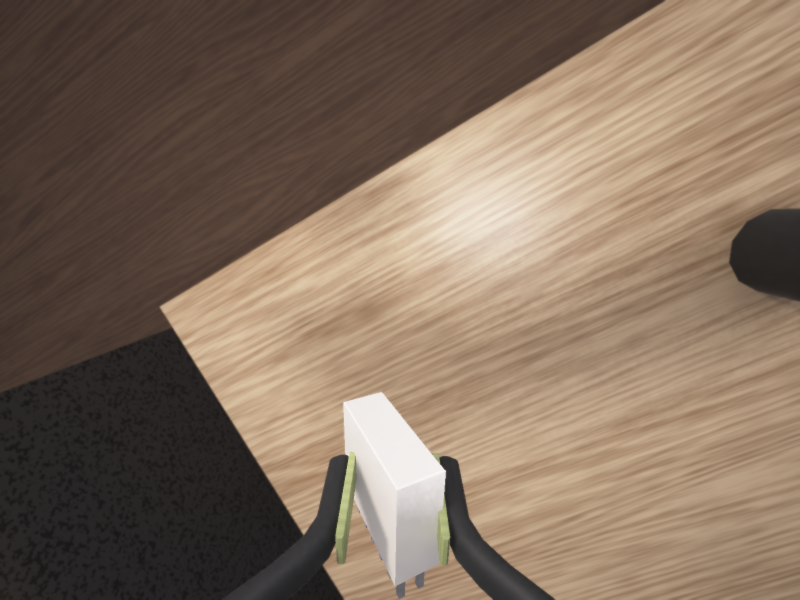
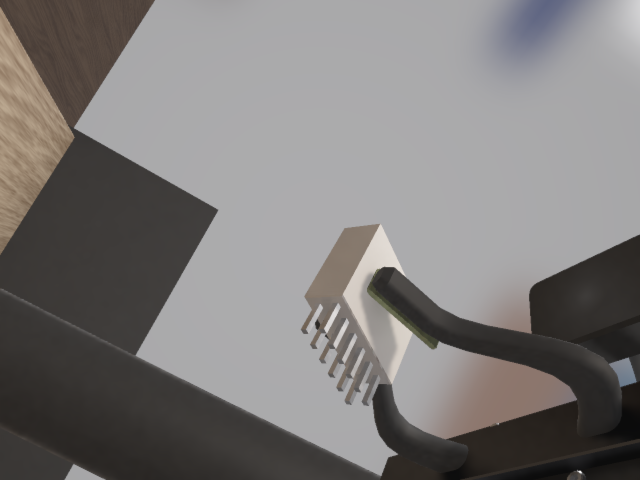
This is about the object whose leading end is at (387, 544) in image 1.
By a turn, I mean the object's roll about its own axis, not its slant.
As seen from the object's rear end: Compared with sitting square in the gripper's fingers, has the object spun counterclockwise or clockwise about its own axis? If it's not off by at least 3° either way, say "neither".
counterclockwise

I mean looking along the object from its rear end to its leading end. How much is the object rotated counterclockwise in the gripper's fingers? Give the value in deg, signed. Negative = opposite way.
27

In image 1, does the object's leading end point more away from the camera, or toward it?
away

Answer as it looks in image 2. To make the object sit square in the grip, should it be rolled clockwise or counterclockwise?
counterclockwise
